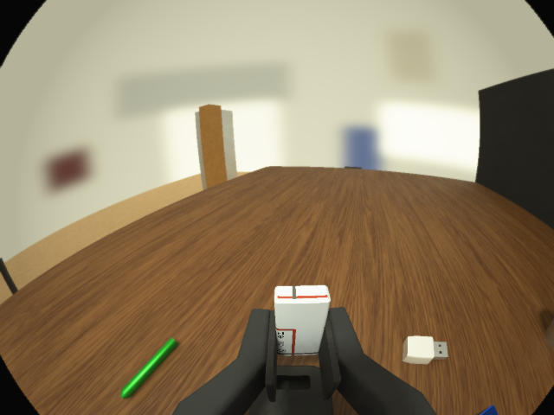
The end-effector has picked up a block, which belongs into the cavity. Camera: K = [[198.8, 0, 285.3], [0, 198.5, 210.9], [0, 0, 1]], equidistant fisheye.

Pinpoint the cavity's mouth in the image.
[292, 382]
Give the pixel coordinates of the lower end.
[297, 348]
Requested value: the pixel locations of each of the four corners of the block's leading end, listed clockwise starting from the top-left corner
[279, 343], [314, 342], [316, 353], [279, 354]
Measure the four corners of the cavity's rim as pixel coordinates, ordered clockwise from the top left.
[275, 375], [310, 375], [310, 389], [274, 389]
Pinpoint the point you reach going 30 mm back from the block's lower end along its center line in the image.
[301, 301]
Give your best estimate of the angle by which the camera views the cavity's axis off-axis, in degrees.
19.6°
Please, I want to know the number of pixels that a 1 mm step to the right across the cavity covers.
2.1
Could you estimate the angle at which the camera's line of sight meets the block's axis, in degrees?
29.7°
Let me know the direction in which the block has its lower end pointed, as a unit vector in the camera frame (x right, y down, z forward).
[0.00, 0.93, 0.35]
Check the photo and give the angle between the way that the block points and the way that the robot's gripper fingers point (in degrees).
90.0°
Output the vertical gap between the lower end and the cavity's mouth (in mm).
26.8 mm
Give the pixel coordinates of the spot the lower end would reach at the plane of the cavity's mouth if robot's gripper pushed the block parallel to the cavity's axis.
[297, 372]
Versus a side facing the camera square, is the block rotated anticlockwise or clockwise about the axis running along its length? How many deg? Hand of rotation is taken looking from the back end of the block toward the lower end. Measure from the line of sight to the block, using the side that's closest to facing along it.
Anticlockwise, 6.4°
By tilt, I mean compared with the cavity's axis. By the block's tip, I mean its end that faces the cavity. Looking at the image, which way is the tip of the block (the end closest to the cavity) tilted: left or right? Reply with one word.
left
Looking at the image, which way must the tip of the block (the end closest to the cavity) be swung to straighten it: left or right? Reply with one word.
right
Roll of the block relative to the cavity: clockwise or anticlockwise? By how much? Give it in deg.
Anticlockwise, 2.3°
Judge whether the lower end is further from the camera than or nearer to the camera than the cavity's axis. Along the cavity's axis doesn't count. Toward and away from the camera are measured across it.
Further
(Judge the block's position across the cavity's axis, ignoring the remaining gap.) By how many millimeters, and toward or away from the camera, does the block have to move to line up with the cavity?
5.9 mm toward the camera.
